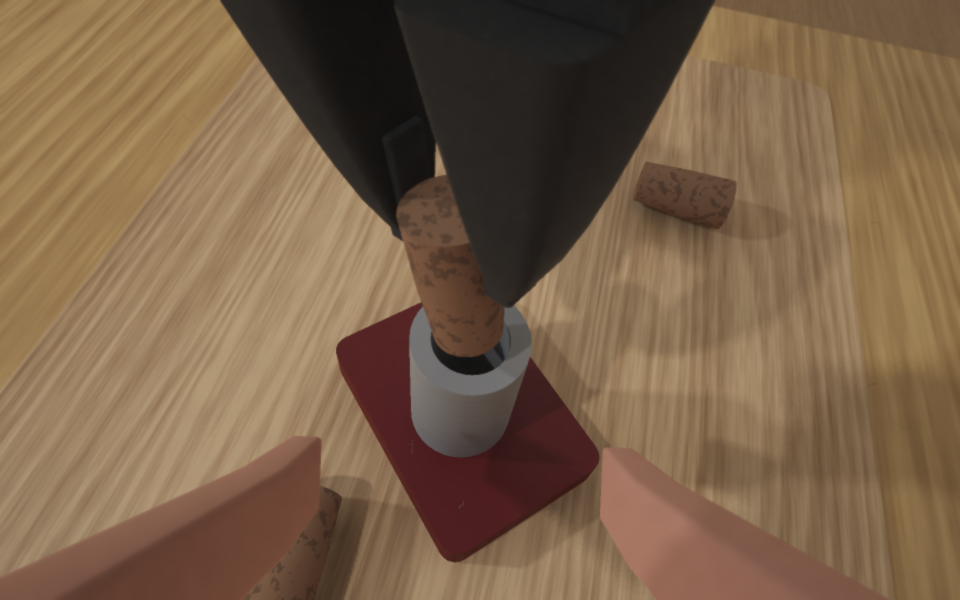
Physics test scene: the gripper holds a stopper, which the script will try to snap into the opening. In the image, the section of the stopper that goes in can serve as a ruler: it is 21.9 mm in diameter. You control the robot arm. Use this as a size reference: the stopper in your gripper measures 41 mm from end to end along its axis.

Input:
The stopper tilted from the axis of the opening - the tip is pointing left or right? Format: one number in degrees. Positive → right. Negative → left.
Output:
10

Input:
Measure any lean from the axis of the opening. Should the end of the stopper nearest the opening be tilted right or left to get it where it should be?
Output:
left

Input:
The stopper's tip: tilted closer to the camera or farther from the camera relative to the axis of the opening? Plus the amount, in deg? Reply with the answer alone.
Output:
closer, 7°

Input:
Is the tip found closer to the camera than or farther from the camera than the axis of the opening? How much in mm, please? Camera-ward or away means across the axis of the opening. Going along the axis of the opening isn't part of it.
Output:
closer, 3.4 mm

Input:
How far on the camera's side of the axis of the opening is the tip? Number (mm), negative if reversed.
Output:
3.4

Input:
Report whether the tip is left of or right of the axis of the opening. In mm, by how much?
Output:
left, 1.1 mm

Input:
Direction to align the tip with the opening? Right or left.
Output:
right
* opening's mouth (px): (471, 338)
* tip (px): (468, 328)
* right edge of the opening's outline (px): (510, 344)
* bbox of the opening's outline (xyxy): [430, 304, 510, 374]
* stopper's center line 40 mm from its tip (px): (451, 212)
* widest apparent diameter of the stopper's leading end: 70 px
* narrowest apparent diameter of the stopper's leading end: 55 px
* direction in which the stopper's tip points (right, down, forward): [0.07, 0.65, 0.75]

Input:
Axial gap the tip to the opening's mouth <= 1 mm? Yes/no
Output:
no
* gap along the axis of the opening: 11.1 mm
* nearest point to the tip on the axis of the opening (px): (474, 318)
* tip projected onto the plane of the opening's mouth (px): (465, 348)
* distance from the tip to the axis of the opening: 3.6 mm
